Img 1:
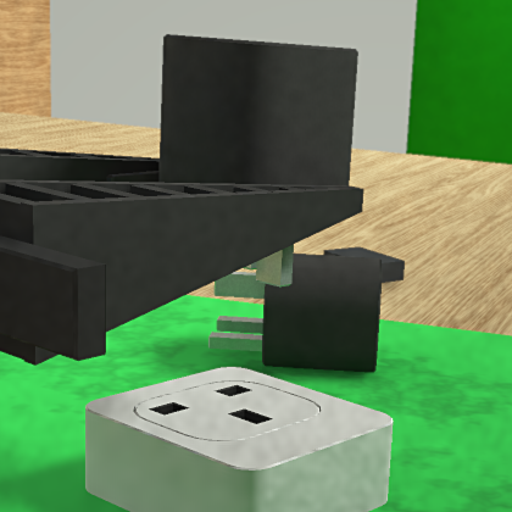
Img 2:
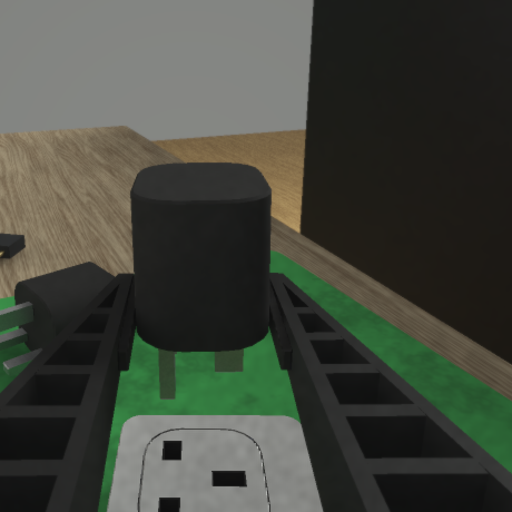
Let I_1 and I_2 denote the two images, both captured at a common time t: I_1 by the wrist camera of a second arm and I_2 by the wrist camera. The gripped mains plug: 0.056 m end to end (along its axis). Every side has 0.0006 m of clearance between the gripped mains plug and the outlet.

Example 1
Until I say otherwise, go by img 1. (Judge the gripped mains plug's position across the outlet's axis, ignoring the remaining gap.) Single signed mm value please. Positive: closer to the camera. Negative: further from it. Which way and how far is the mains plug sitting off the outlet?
-5
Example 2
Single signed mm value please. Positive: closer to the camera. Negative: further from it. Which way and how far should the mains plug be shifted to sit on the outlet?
5
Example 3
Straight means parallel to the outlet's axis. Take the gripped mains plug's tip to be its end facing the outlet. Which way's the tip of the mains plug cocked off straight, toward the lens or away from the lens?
Toward
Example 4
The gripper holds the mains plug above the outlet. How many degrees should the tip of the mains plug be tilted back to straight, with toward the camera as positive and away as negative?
-2.2°
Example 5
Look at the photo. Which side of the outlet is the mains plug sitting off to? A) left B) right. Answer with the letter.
B
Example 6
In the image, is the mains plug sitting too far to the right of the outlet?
Yes
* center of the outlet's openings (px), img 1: [228, 408]
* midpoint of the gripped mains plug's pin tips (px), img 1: [250, 278]
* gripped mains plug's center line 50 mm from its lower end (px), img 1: [261, 68]
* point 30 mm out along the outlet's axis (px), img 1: [232, 290]
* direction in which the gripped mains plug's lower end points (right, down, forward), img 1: [-0.07, 0.97, 0.24]
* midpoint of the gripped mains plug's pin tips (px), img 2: [202, 369]
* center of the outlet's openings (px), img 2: [203, 478]
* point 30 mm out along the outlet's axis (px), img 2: [203, 390]
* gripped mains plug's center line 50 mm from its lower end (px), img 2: [200, 201]
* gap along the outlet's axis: 32 mm
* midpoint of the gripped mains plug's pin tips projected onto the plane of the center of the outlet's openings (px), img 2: [201, 461]
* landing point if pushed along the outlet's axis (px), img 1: [246, 402]
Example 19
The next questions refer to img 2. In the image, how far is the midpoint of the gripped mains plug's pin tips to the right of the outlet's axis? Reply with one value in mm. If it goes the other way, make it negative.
0
